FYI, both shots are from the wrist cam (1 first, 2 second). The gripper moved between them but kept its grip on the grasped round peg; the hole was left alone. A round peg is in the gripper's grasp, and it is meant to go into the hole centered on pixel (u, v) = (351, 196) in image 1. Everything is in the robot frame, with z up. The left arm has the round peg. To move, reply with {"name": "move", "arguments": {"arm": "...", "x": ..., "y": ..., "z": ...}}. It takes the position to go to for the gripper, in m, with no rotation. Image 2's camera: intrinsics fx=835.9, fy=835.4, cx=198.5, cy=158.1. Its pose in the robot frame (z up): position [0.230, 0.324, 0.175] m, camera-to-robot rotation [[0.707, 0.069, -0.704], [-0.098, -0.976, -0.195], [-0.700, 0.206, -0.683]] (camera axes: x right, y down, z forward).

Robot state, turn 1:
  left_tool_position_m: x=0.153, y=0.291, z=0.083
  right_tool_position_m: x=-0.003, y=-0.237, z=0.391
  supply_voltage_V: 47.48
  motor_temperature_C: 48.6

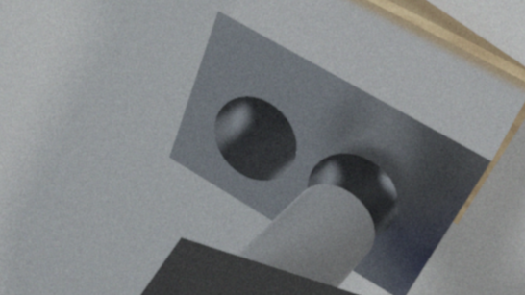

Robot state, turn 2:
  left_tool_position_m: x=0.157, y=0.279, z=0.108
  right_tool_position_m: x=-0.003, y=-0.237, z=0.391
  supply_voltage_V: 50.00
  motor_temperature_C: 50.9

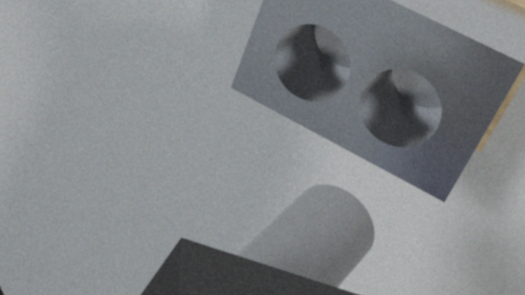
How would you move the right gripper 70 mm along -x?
{"name": "move", "arguments": {"arm": "right", "x": -0.073, "y": -0.237, "z": 0.391}}

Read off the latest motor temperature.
50.9 C
